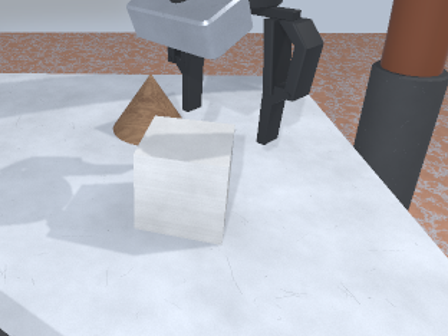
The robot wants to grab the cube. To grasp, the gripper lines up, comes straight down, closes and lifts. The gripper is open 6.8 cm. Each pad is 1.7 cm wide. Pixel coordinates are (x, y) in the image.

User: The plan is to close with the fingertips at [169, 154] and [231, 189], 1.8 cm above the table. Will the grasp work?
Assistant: No.
